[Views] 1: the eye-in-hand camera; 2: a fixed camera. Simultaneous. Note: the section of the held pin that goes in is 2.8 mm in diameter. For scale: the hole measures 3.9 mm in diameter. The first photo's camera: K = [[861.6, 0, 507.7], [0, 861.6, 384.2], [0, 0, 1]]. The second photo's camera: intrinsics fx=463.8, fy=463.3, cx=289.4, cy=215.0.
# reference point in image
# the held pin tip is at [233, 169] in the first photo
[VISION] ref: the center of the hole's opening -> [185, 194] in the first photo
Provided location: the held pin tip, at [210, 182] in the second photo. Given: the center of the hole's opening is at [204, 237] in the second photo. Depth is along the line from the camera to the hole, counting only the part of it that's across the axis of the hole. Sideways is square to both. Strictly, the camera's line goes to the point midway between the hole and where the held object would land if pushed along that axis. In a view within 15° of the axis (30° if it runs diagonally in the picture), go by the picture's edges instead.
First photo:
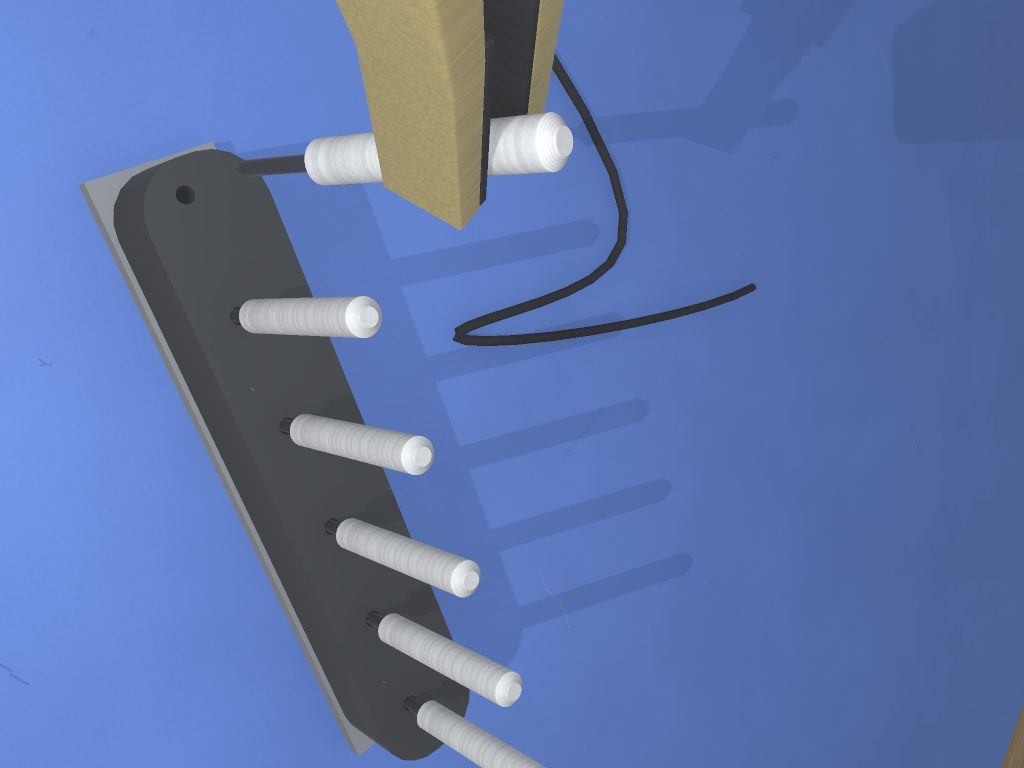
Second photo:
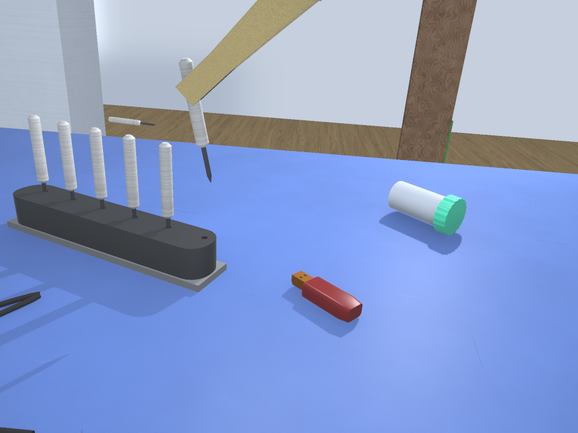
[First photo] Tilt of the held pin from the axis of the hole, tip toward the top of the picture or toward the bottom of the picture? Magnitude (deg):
up, 6.8°
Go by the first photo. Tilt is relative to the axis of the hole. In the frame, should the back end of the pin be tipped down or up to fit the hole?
up
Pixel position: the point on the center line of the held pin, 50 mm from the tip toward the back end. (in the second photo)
[192, 95]
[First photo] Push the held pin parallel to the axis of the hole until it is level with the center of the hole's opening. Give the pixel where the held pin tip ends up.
[165, 191]
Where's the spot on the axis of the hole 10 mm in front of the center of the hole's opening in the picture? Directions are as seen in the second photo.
[204, 222]
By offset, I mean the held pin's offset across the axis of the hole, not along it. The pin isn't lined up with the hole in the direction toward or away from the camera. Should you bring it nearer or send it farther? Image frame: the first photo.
Farther
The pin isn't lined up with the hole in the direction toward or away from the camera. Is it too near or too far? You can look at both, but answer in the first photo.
Too near
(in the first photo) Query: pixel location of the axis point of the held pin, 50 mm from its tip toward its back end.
[450, 151]
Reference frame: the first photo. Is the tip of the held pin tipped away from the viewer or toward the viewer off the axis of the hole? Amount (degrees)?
toward, 9.1°
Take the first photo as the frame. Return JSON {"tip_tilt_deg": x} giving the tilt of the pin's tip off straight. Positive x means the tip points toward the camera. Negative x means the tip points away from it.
{"tip_tilt_deg": 9.1}
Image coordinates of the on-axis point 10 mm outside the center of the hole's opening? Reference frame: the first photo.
[203, 189]
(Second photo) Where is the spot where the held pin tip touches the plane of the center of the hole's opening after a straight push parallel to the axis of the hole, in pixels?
[210, 236]
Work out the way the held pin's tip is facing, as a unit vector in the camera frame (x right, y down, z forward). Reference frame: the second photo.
[0.11, 0.87, 0.48]
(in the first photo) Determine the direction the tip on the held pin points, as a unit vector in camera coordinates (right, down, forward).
[-0.77, -0.11, 0.62]
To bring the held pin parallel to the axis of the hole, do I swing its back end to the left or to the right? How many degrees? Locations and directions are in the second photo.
right, 10.8°
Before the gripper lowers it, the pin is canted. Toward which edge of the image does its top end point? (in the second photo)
Left
